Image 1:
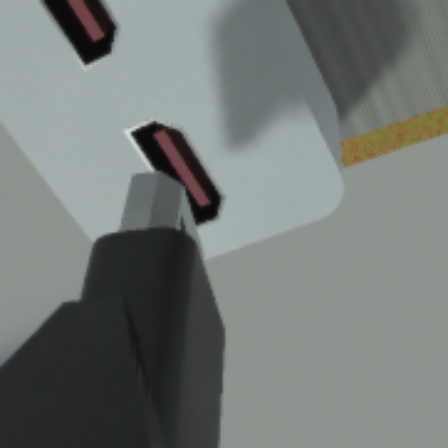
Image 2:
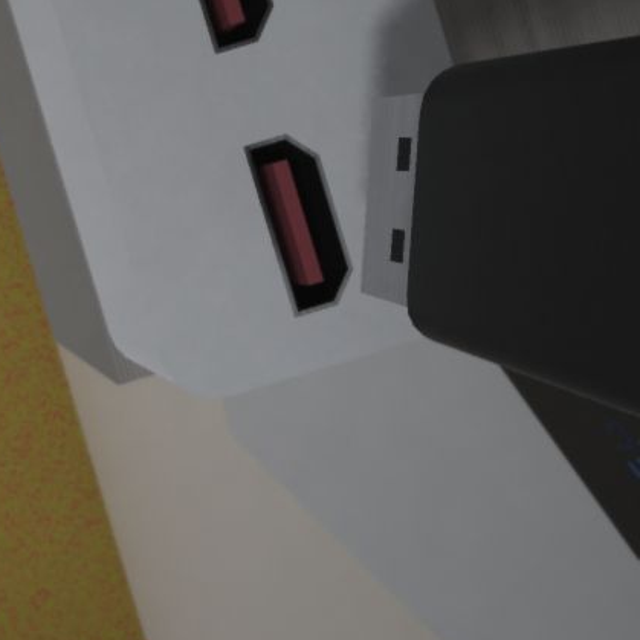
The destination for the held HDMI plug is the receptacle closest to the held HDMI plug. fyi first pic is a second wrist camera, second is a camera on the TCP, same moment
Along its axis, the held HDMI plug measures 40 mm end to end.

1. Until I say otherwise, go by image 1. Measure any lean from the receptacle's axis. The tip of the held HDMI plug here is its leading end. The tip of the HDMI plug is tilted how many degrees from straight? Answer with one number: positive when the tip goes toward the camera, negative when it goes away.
+6°
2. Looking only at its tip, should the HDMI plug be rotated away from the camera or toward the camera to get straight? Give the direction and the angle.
Away from the camera, 6°
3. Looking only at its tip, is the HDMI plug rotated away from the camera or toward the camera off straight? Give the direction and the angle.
Toward the camera, 6°
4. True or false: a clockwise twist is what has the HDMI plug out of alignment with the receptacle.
True
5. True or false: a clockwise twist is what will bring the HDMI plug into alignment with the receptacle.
False
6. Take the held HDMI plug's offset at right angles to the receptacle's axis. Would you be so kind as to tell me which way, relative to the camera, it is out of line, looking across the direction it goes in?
Toward the camera
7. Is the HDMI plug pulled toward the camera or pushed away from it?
pulled
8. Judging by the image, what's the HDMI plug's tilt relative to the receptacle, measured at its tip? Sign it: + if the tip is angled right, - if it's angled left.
-2°
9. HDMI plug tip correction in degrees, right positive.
2
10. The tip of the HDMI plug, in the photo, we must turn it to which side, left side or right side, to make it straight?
right
